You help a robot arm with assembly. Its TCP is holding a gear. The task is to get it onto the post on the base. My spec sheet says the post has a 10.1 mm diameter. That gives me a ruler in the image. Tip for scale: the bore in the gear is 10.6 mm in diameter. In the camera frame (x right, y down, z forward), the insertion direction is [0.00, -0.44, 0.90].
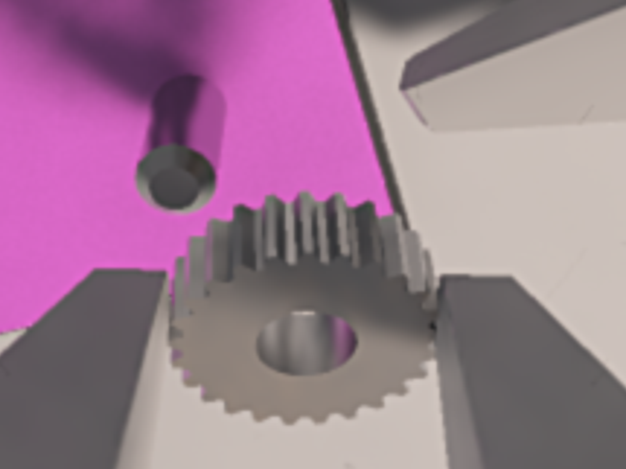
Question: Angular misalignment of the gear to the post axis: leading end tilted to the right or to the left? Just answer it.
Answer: Left
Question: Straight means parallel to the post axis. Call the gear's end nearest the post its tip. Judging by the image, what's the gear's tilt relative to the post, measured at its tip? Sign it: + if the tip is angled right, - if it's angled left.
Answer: -5°
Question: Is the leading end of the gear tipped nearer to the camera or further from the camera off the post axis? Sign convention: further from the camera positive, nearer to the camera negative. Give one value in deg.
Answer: -12
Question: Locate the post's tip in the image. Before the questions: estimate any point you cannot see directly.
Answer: (174, 189)
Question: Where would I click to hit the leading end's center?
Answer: (302, 283)
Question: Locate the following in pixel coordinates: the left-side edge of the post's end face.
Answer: (148, 186)
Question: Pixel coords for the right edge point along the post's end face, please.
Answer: (199, 191)
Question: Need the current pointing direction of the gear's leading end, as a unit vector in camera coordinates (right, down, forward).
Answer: [-0.05, -0.62, 0.78]
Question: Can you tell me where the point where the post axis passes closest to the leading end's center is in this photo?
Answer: (156, 279)
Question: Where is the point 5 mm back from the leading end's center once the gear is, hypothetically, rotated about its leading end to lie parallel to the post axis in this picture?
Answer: (302, 312)
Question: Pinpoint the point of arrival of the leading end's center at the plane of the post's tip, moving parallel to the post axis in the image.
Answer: (304, 192)
